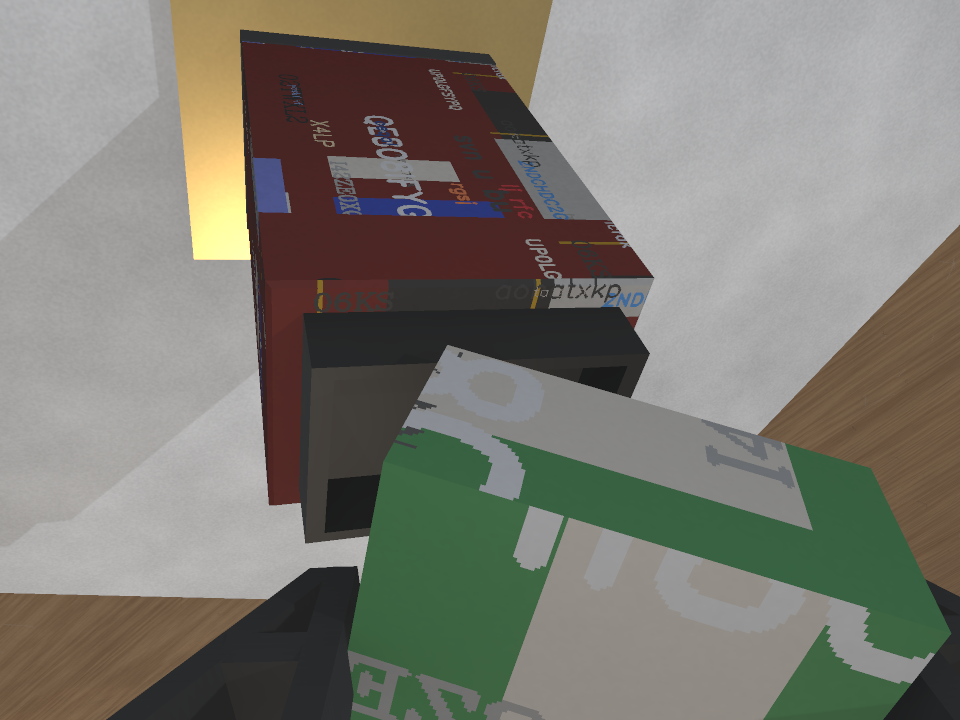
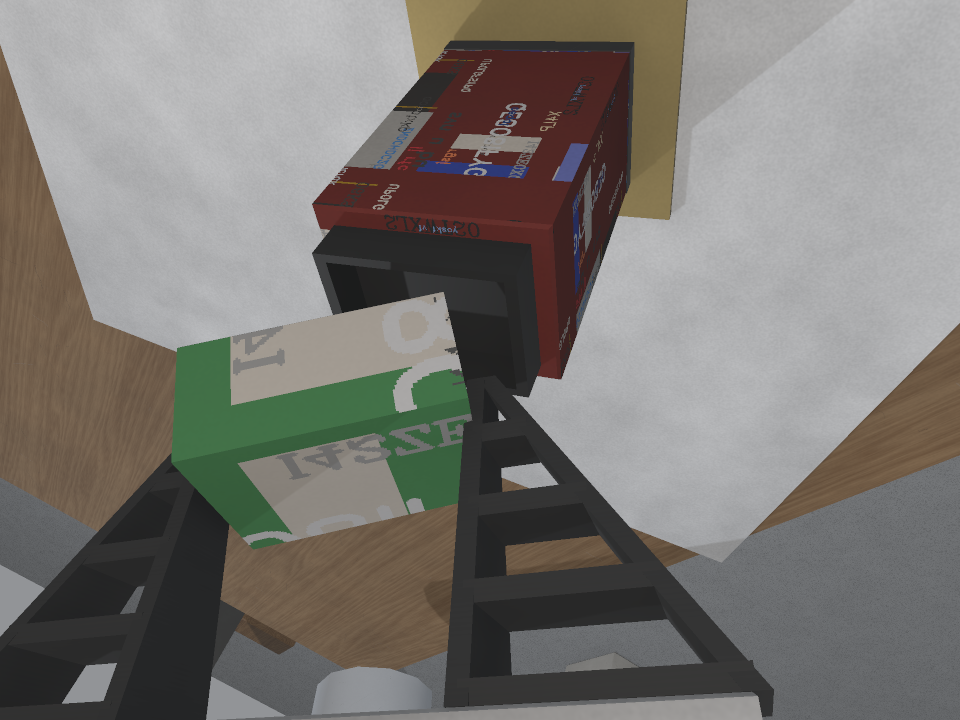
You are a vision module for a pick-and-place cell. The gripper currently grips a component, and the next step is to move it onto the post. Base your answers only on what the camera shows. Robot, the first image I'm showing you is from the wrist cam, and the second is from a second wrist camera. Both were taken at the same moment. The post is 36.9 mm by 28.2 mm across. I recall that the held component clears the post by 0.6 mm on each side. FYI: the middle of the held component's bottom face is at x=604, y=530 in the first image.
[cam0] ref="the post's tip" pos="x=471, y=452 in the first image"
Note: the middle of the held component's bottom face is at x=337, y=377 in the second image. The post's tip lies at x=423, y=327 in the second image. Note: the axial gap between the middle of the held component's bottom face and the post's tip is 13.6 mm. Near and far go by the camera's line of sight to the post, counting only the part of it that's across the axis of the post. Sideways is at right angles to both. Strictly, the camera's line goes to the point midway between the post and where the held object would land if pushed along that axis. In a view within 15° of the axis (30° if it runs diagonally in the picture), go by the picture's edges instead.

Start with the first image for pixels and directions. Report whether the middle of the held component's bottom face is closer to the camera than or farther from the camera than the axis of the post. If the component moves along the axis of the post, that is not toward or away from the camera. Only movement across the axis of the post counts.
Farther
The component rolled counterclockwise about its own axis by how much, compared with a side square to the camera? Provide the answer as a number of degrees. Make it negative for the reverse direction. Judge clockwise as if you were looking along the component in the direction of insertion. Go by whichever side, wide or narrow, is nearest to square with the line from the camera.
-14.1
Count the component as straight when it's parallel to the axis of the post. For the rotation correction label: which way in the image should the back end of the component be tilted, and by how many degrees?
Right, 20.0°
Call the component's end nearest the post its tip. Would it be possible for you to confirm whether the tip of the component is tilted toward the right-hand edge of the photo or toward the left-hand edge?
It is tilted toward the right-hand edge.
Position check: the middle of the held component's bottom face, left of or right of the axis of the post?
Right
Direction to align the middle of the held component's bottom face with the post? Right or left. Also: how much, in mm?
10.4 mm left
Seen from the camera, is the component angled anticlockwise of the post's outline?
No
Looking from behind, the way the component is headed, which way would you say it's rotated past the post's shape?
Clockwise.
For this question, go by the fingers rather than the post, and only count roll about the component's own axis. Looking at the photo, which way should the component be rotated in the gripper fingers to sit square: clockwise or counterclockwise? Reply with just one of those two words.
counterclockwise
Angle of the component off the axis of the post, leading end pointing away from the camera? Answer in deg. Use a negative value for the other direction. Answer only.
24.0
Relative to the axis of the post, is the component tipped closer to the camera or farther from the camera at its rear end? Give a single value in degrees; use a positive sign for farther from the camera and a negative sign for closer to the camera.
-24.0
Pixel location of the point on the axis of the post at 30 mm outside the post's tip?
x=558, y=709
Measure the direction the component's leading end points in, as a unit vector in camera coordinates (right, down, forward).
[0.19, -0.45, 0.87]
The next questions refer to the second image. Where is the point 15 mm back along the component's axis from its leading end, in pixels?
x=345, y=452
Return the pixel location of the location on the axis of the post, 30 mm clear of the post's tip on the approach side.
x=351, y=457
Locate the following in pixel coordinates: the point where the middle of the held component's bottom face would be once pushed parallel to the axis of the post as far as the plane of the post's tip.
x=370, y=325
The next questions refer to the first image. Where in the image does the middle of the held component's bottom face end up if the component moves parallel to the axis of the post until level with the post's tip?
x=560, y=437
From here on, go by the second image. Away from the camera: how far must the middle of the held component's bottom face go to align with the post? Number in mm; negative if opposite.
-7.2
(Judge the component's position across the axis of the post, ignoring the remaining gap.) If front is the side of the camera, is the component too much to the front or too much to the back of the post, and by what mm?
Too much to the back, 7.2 mm.
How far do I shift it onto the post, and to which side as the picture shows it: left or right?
8.4 mm to the right
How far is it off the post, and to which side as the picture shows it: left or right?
8.4 mm to the left
